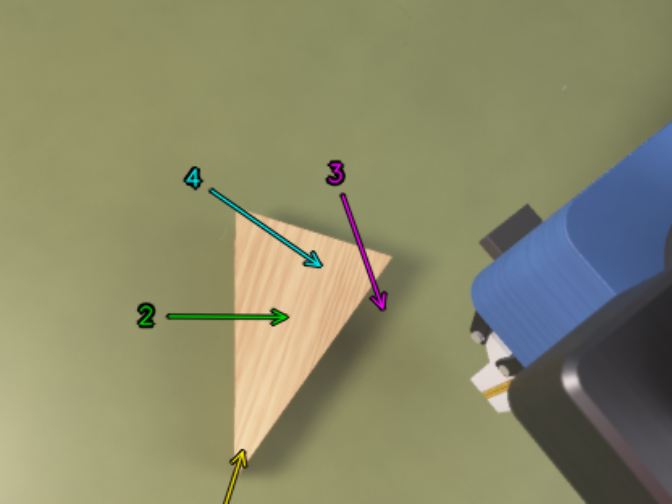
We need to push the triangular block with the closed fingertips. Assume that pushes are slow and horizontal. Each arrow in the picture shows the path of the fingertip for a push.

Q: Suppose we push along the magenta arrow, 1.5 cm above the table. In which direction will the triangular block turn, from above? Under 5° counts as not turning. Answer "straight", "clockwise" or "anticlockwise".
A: clockwise
